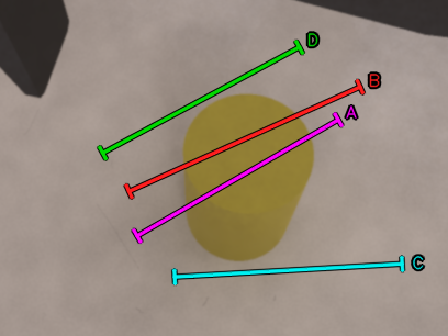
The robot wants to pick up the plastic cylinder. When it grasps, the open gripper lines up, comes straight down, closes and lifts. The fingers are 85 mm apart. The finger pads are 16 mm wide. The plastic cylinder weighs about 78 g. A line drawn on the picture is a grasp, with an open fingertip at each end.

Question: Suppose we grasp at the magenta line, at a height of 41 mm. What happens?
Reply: It's held firmly, and lifts cleanly.
